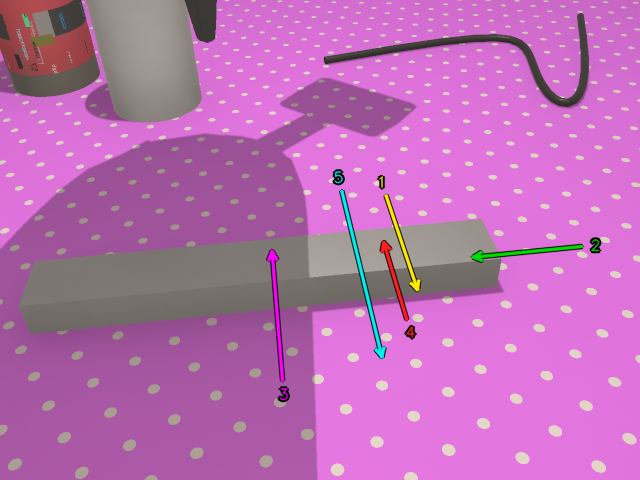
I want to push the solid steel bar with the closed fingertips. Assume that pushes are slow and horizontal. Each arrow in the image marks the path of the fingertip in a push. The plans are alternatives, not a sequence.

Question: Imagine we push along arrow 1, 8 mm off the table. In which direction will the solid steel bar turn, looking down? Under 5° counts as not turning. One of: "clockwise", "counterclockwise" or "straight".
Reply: clockwise

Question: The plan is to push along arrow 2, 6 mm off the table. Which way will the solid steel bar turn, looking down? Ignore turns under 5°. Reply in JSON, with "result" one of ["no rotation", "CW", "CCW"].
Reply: {"result": "no rotation"}

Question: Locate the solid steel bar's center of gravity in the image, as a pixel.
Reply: (266, 273)
